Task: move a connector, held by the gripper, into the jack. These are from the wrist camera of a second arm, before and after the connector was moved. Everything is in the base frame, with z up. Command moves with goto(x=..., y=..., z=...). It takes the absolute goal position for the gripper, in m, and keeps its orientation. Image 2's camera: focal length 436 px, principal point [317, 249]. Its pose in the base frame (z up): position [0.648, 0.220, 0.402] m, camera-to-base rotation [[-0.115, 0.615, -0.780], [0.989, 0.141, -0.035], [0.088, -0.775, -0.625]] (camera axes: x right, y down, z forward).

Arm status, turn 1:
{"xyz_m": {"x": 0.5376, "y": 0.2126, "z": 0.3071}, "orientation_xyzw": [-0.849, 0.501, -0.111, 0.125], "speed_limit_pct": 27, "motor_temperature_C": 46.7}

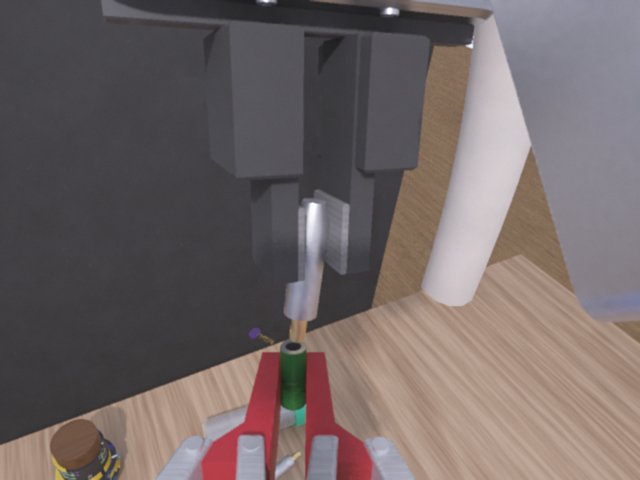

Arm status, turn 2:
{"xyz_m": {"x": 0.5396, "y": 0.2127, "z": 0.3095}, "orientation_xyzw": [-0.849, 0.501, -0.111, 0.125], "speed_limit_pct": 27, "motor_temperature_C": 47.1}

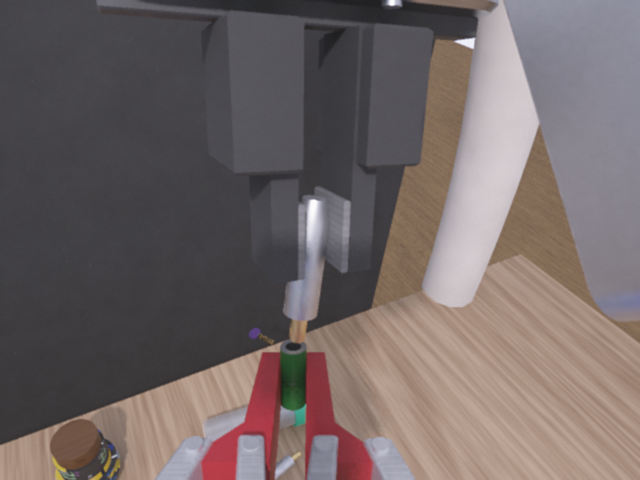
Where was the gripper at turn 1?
{"x": 0.5376, "y": 0.2126, "z": 0.3071}
